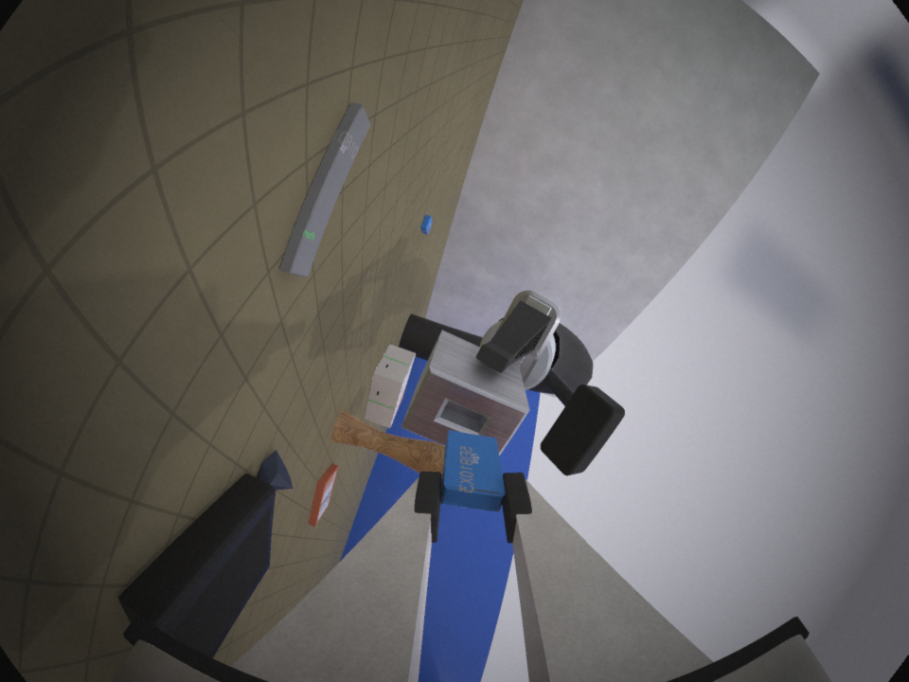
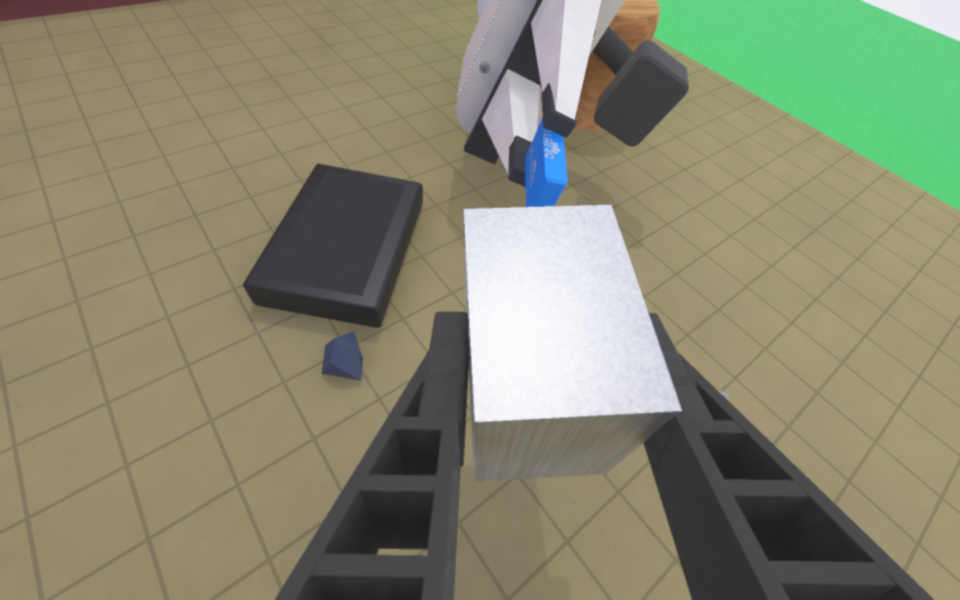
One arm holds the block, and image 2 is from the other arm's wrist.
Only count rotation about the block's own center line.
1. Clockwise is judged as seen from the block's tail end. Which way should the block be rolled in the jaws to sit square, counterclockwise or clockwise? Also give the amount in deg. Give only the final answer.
10.3 degrees counterclockwise
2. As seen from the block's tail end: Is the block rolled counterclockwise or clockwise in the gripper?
clockwise
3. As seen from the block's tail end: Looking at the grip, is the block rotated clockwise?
yes
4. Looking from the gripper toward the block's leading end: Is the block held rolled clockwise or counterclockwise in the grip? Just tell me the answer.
clockwise
